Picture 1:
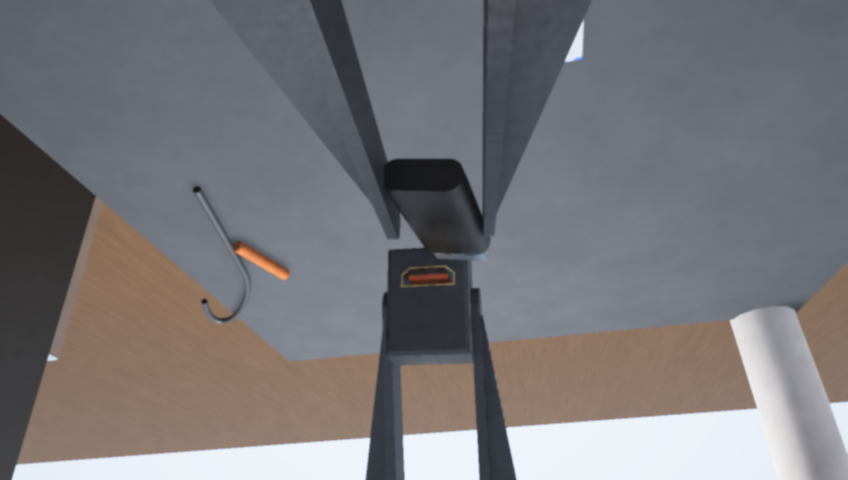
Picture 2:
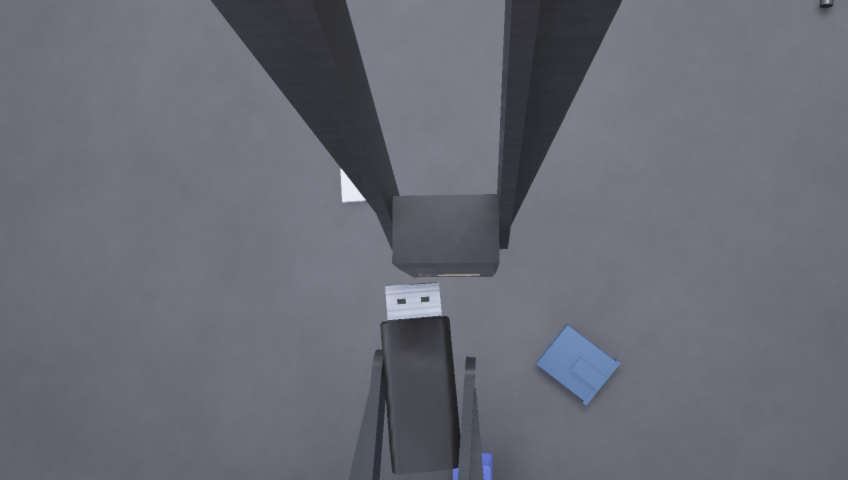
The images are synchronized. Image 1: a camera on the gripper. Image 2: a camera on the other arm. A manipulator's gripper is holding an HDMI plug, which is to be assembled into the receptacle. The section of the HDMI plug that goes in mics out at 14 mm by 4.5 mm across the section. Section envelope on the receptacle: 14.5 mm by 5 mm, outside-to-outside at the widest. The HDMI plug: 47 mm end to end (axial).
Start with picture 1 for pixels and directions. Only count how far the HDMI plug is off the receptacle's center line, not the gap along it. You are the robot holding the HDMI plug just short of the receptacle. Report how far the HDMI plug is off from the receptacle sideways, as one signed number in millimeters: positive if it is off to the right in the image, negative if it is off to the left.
+12 mm
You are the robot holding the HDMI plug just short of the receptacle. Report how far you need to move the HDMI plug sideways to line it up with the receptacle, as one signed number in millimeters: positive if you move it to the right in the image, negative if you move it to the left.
-12 mm
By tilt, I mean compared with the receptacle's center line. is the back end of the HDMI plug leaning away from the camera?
yes
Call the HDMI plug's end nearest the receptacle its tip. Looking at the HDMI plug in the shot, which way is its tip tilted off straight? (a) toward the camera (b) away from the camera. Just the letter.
a
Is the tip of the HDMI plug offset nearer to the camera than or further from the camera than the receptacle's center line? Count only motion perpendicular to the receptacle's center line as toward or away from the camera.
further
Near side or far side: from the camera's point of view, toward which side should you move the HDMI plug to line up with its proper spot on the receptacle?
Near side
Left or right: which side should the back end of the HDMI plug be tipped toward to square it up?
Right
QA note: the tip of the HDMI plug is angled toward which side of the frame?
Right
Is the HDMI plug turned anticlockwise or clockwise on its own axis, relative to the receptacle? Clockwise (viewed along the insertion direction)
clockwise
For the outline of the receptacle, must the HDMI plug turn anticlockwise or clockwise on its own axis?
anticlockwise
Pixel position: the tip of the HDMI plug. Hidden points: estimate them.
(463, 252)
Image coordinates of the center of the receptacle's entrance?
(427, 276)
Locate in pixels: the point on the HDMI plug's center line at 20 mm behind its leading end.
(447, 224)
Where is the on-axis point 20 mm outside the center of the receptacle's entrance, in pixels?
(415, 251)
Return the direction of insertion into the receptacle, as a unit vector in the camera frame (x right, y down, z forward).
[0.17, 0.37, 0.91]
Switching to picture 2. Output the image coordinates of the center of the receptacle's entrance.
(449, 275)
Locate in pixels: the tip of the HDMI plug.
(411, 284)
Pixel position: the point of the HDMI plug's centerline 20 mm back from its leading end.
(418, 361)
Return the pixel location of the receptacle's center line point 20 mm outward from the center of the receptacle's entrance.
(450, 355)
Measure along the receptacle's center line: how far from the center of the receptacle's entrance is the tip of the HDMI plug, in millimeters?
2 mm
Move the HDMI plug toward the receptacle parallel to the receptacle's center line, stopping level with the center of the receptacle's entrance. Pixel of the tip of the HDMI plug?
(411, 276)
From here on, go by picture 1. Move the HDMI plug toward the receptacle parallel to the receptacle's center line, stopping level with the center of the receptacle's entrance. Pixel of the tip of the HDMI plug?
(463, 255)
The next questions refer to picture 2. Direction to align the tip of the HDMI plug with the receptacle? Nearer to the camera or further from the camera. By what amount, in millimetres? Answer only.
nearer, 7 mm
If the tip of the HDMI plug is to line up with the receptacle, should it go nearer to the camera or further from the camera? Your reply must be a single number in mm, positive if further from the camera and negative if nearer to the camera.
-7
